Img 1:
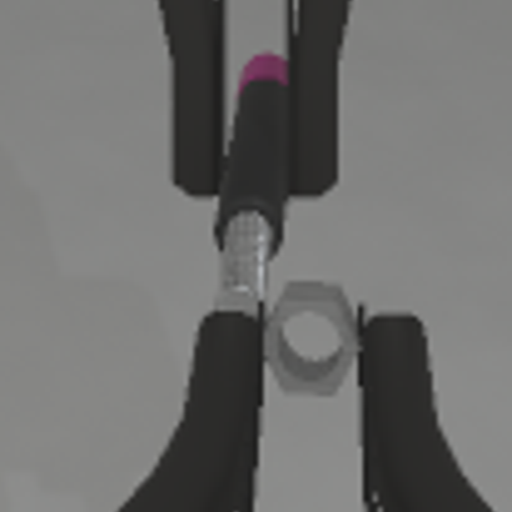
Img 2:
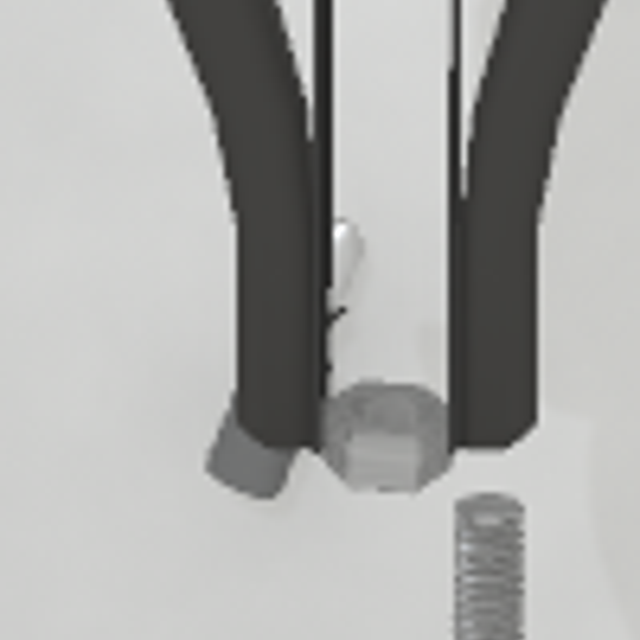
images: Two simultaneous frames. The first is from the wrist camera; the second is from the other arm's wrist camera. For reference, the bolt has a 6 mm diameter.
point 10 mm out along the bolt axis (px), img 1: (232, 366)
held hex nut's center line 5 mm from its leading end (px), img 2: (390, 408)
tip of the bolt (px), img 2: (488, 504)
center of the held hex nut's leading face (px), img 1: (313, 326)
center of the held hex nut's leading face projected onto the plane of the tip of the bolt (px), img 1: (313, 309)
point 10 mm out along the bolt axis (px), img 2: (489, 384)
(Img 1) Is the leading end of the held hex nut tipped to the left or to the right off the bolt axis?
right
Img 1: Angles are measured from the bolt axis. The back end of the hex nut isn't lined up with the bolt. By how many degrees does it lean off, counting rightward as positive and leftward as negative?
-6°
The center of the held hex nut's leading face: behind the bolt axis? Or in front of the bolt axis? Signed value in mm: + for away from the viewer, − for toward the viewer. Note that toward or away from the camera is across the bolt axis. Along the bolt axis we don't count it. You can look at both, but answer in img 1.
-1
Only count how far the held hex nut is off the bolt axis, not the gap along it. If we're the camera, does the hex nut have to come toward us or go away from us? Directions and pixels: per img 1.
away from us
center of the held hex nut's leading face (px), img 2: (385, 465)
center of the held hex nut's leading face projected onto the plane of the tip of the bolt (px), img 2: (385, 506)
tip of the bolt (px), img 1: (238, 314)
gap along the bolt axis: 3 mm
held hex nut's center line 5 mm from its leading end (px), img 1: (308, 346)
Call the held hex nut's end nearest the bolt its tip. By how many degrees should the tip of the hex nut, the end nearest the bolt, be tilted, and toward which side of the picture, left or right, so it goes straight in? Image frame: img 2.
5° to the right
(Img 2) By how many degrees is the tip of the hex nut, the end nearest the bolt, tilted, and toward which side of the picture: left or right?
5° to the left
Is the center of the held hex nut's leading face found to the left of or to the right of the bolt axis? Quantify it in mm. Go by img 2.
left, 9 mm
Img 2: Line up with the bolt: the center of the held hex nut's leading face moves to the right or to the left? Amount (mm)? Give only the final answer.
right, 9 mm
